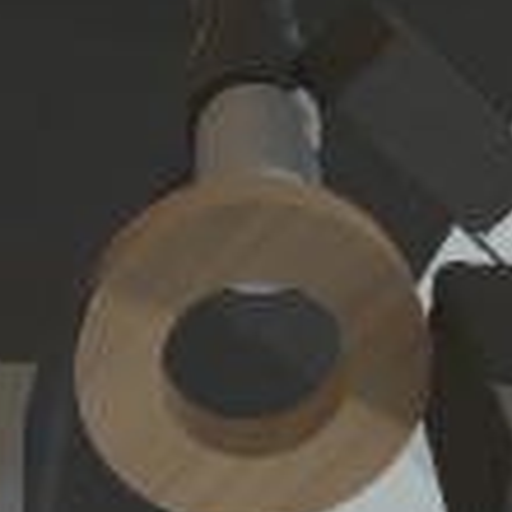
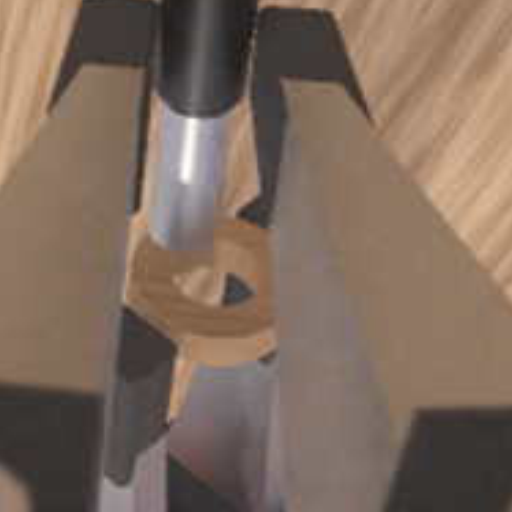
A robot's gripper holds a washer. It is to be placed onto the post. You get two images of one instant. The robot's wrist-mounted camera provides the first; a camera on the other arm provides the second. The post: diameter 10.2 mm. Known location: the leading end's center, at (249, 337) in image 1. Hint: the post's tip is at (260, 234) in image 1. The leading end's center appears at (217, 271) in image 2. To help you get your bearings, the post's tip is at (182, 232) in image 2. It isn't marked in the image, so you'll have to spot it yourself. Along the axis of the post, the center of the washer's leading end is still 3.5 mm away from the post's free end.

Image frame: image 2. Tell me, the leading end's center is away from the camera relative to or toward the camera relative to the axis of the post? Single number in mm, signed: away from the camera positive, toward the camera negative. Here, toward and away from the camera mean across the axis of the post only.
-3.7
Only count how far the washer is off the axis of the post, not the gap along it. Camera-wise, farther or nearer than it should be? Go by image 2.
Nearer
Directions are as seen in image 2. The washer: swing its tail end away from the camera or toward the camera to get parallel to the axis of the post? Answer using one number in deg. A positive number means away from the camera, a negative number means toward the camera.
2
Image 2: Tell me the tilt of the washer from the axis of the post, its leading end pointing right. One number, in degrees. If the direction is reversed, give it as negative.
2
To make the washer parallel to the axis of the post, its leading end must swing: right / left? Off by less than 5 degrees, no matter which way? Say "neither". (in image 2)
neither
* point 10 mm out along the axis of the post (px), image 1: (264, 283)
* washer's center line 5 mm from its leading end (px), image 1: (253, 365)
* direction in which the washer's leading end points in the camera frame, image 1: [-0.01, -0.30, 0.95]
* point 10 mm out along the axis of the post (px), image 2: (176, 277)
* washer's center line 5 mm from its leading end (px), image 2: (212, 294)
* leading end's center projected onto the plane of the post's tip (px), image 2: (219, 255)
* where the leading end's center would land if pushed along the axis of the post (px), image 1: (248, 319)
